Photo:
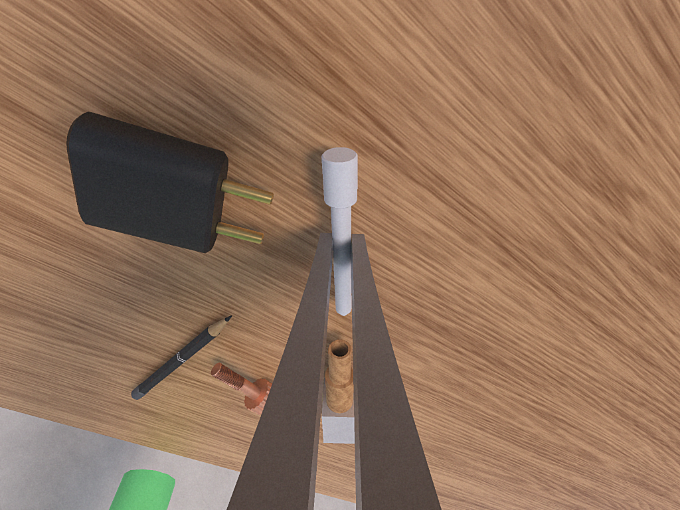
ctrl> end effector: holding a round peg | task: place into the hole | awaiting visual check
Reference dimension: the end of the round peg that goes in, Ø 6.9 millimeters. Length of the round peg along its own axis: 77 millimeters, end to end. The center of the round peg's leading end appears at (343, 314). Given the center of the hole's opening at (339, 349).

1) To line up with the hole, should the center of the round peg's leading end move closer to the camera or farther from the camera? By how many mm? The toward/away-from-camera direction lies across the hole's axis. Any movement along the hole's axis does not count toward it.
closer, 0.8 mm

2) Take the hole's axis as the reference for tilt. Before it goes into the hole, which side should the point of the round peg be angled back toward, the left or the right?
It should be angled back toward the left.

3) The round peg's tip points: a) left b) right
b
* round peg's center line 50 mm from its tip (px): (341, 224)
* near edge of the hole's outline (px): (339, 356)
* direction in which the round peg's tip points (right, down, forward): [0.03, 0.75, 0.66]
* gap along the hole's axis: 25.6 mm
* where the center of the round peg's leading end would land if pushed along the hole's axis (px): (343, 347)
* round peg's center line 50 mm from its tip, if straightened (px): (345, 224)
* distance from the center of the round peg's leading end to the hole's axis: 1.8 mm
